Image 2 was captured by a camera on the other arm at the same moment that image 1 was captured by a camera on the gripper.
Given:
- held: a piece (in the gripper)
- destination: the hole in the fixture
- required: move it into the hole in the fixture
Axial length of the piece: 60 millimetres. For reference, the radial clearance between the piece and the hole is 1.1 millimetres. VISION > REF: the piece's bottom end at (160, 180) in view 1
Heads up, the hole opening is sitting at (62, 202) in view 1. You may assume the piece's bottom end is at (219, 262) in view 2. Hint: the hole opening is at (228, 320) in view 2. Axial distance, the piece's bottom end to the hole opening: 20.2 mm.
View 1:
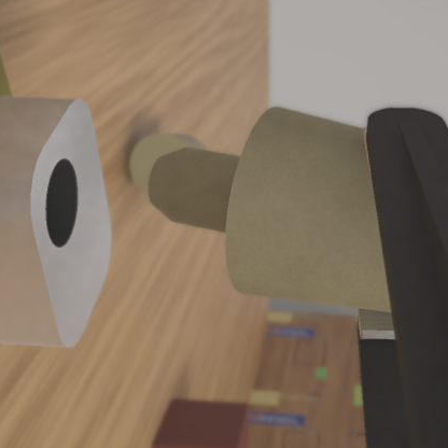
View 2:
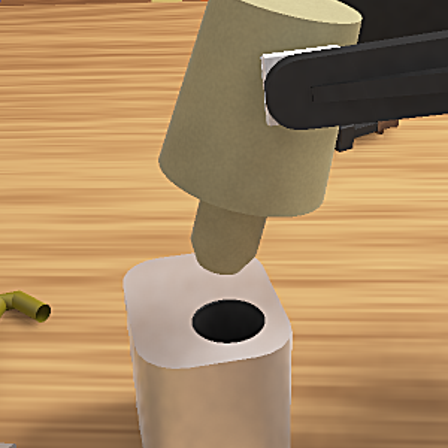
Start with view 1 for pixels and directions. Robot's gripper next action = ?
Tilt the piece's rear end 8 degrees toward the top of the picture and 13 degrees further from the camera, pivoting on its tip. Shift the piece 5.3 mm toward the bottom of the picture and 0.8 mm further from the camera. Then slide it straight in.
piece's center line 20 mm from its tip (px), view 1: (252, 198)
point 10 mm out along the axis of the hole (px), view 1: (110, 205)
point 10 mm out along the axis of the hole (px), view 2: (227, 286)
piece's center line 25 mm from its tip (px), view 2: (244, 163)
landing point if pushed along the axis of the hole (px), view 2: (222, 333)
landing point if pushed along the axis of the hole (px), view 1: (62, 176)
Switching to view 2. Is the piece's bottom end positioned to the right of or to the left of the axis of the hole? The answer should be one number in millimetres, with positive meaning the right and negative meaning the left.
-1.7
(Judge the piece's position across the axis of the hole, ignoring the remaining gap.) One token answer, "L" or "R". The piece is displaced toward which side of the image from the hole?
L
